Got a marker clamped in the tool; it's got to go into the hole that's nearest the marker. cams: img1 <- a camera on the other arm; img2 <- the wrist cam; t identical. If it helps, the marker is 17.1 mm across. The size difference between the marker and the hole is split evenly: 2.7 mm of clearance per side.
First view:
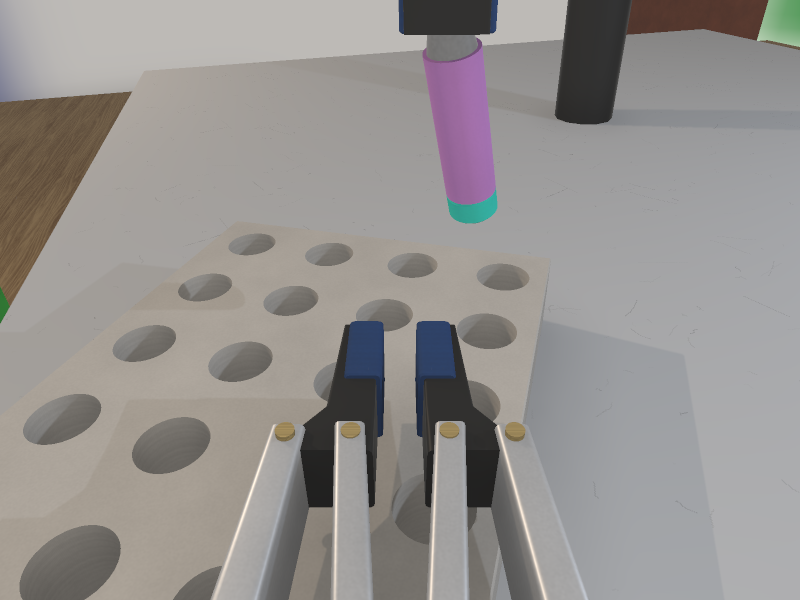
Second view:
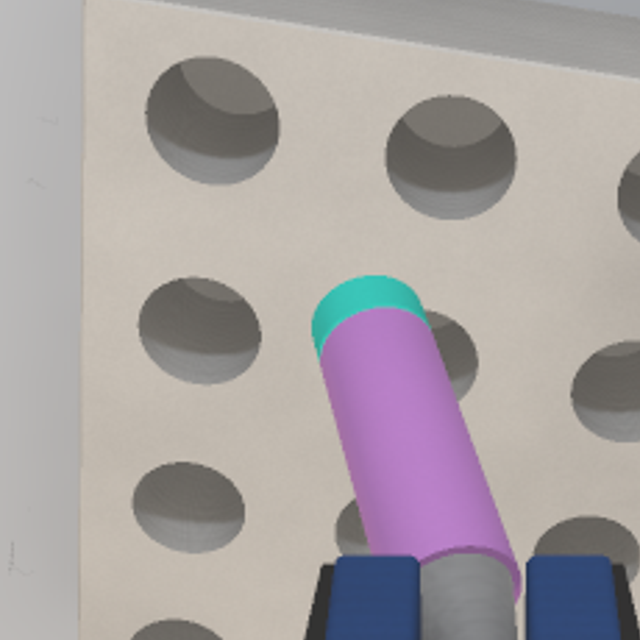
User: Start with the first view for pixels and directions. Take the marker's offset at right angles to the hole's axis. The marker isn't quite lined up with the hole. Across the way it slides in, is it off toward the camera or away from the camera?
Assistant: away
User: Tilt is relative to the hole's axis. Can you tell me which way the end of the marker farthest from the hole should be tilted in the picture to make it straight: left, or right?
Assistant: Right
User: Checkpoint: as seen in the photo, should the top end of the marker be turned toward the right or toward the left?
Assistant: right
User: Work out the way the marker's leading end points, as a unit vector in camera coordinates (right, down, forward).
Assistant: [0.20, 0.68, 0.71]
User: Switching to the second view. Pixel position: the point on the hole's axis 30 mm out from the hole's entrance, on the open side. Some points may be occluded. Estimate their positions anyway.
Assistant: (448, 235)
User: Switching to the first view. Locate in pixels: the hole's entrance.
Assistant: (486, 330)
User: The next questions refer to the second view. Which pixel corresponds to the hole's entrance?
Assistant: (451, 159)
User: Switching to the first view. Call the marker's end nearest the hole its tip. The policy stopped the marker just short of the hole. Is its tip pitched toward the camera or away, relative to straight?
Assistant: Its tip is pitched away from the camera.
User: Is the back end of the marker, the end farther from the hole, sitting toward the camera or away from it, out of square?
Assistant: Toward the camera
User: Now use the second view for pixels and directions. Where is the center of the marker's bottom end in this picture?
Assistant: (366, 319)
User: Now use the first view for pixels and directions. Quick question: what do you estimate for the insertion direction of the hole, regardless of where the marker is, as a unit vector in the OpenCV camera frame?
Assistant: [0.02, 0.83, 0.55]
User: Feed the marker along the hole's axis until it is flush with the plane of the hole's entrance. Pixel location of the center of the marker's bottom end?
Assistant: (468, 311)
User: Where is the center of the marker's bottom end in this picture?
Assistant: (473, 209)
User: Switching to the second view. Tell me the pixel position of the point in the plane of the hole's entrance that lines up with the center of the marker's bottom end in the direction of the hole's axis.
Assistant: (381, 199)
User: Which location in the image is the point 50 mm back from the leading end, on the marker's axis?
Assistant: (440, 551)
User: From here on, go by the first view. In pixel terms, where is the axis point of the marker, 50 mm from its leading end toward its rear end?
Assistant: (455, 75)
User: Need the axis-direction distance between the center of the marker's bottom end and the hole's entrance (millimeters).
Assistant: 43.6 mm
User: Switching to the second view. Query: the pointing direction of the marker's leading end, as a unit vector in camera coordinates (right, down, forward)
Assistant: [-0.24, -0.67, 0.70]
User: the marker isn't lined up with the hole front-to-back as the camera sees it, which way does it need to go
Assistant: forward, toward the camera
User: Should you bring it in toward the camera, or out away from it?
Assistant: In toward the camera
